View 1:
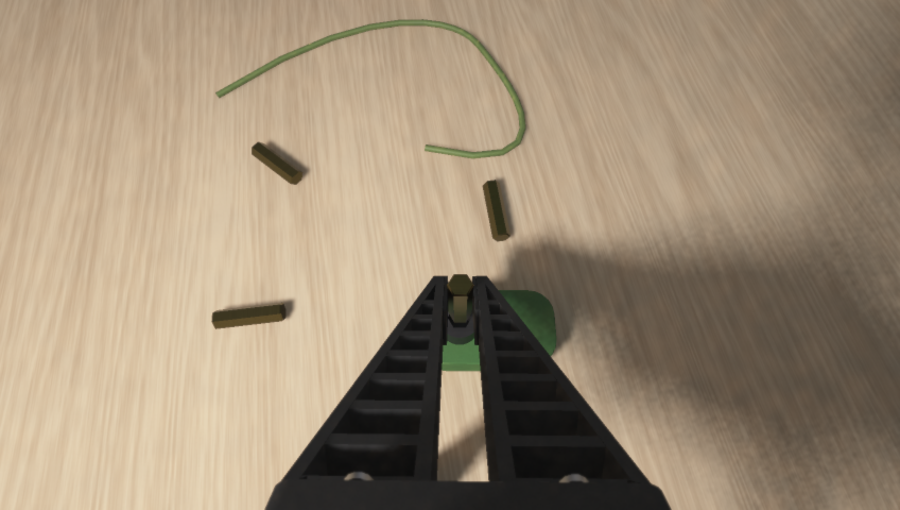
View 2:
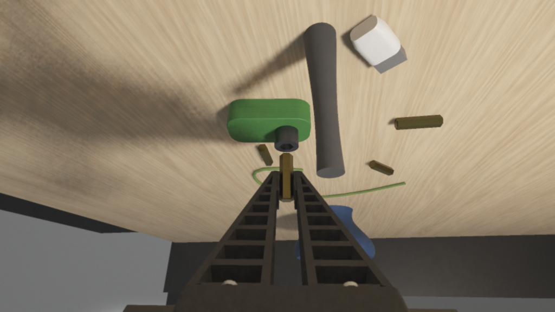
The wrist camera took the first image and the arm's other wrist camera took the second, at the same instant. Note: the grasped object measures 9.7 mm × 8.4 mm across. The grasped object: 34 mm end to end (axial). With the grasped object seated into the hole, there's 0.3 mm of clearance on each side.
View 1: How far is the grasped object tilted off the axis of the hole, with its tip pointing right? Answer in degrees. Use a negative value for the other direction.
0
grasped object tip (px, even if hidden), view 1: (460, 313)
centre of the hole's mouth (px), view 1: (459, 317)
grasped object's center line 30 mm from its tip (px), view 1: (460, 288)
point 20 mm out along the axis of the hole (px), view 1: (459, 302)
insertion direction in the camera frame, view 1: [0.02, 0.42, 0.91]
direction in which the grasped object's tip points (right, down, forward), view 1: [0.03, 0.42, 0.91]
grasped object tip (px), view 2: (286, 155)
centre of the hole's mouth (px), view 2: (286, 146)
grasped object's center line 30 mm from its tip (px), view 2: (286, 195)
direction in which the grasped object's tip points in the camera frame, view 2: [0.01, -0.90, 0.44]
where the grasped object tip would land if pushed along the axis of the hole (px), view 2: (286, 146)
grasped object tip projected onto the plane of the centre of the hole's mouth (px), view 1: (460, 317)
